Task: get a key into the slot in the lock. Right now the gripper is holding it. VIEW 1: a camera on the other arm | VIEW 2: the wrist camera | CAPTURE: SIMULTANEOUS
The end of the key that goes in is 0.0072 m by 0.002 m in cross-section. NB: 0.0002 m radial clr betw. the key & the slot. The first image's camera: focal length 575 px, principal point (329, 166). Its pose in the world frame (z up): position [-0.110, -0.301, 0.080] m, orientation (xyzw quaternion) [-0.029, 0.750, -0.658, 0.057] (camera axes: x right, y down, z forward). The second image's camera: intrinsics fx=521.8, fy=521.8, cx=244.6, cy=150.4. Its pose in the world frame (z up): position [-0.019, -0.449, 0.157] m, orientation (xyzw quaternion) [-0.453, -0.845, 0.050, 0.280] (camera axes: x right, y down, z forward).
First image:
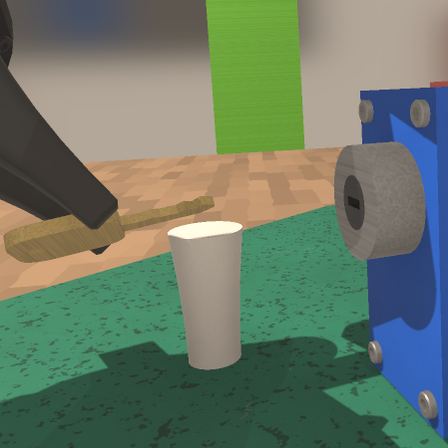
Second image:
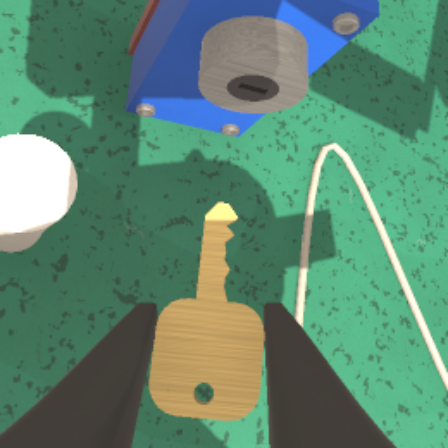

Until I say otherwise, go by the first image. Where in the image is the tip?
(213, 201)
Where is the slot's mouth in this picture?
(353, 202)
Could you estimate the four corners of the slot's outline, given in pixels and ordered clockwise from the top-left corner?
(347, 195), (359, 200), (360, 210), (348, 204)
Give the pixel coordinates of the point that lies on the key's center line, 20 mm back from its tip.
(123, 223)
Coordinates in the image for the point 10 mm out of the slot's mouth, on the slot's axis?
(313, 207)
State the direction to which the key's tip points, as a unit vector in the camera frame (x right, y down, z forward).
[0.92, -0.22, 0.31]
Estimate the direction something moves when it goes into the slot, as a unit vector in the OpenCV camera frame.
[0.94, -0.09, 0.32]
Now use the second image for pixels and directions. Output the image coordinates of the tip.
(223, 203)
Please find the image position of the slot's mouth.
(253, 88)
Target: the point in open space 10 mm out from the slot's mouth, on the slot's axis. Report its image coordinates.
(251, 124)
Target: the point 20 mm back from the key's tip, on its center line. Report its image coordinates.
(213, 298)
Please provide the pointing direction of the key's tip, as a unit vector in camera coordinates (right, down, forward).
[0.09, -0.96, 0.27]
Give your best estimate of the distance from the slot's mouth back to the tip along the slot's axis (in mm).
32
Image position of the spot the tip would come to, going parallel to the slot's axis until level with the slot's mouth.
(230, 76)
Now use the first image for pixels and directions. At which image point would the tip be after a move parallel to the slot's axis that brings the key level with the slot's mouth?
(342, 187)
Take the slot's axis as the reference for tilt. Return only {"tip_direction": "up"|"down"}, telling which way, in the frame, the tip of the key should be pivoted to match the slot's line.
{"tip_direction": "down"}
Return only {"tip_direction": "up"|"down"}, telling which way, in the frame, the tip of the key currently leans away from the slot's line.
{"tip_direction": "up"}
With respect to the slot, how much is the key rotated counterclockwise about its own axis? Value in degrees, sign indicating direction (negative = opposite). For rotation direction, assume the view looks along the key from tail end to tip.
+25
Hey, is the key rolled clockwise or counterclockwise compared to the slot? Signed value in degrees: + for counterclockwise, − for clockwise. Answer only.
+25
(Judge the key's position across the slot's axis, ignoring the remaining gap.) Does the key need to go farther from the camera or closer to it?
Closer to the camera, by 7 mm.
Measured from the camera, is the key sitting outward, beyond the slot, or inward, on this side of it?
Outward
